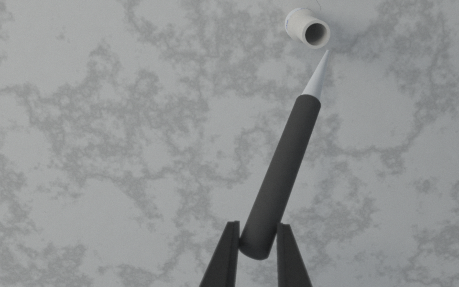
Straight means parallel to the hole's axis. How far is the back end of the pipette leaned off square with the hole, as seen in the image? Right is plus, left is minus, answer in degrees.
-19°

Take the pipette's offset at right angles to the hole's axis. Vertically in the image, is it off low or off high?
Low

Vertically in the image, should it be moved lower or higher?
Higher

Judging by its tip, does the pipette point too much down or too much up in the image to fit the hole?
up

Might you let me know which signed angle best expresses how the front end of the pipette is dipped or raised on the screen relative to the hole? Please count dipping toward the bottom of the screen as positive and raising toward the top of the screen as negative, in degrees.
-30°

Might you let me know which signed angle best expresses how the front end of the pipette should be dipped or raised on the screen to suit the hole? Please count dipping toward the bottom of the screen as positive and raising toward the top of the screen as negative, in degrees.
+30°

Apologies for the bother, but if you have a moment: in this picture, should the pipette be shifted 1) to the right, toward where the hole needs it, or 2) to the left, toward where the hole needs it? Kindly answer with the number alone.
2

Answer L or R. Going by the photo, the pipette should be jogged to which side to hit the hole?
L
